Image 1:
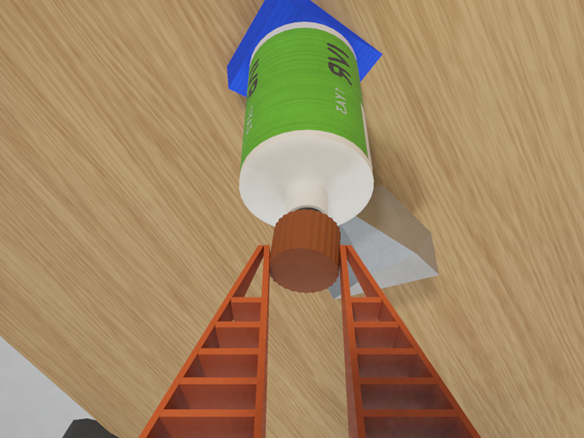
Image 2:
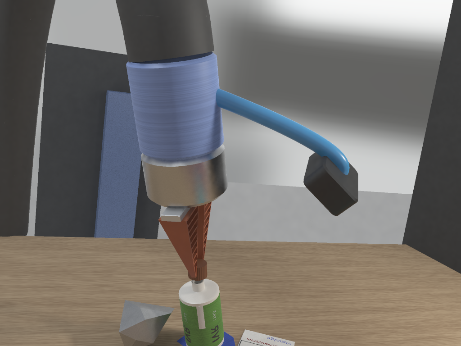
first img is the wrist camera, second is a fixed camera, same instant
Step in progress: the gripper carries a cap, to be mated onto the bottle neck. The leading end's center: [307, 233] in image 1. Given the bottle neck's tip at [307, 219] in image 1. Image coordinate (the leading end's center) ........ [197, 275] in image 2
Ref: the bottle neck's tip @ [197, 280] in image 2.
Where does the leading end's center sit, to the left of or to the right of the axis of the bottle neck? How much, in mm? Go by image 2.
Right, 0.7 mm
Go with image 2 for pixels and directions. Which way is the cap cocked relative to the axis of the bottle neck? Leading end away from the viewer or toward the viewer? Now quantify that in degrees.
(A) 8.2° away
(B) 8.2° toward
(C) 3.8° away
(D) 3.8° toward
D
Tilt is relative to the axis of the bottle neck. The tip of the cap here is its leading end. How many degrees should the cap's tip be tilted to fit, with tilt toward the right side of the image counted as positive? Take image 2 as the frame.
5.1°
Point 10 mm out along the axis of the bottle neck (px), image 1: [307, 246]
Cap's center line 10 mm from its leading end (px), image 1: [304, 260]
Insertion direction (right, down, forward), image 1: [0.00, -0.75, 0.66]
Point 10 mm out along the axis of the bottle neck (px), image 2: [196, 272]
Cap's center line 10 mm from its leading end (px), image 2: [197, 266]
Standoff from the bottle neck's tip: 5.8 mm
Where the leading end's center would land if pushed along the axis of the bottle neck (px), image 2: [198, 280]
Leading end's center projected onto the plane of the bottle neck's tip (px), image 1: [306, 217]
